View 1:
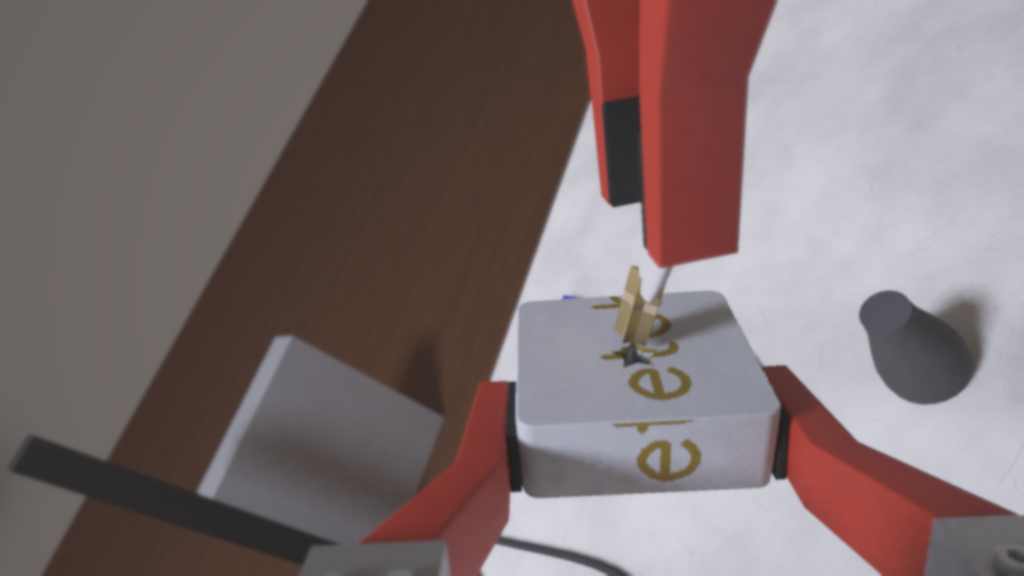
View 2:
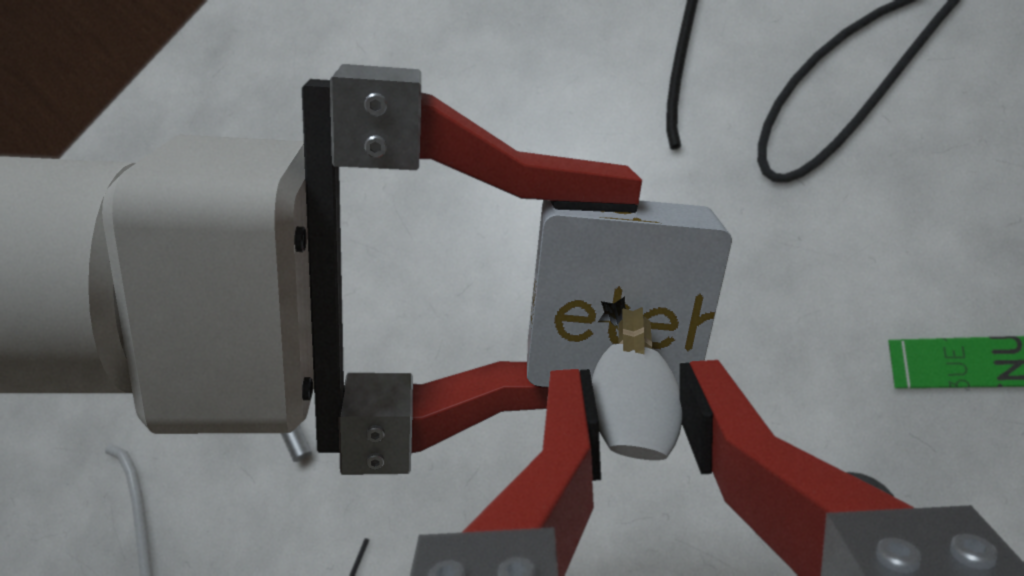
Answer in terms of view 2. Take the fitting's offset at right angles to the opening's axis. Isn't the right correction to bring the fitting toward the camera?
Yes
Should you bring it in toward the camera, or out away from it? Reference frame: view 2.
In toward the camera
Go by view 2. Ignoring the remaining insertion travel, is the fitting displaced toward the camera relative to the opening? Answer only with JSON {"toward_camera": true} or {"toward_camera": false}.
{"toward_camera": false}
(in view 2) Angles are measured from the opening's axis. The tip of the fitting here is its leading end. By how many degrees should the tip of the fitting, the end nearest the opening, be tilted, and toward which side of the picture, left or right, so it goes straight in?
9° to the left
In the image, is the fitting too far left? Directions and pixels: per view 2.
No
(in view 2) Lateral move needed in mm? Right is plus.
-3.7 mm
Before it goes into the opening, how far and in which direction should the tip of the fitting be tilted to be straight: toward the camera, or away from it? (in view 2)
10° away from the camera
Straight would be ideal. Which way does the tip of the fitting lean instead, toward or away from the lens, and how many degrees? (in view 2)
Toward the lens, 10°
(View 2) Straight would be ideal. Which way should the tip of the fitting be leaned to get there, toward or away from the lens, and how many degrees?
Away from the lens, 10°
